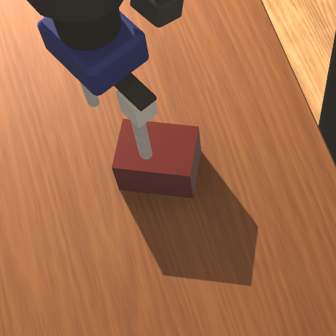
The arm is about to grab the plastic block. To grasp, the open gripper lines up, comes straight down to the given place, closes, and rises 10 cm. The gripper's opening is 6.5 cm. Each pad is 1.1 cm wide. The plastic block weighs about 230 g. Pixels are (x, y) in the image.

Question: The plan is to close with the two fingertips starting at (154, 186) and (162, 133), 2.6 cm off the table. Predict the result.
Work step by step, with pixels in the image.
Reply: Way in: clear.
The fingers overlap it by 2.6 cm from their tips.
Width at the pads: 5.8 cm
Once gripped, the pads press on it head-on.
Weight: about 230 g
Center of mass: (158, 158), 0.1 cm horizontally from the middle of where it's gripped
The pads can hold that.
Answer: It's held firmly, and lifts cleanly.
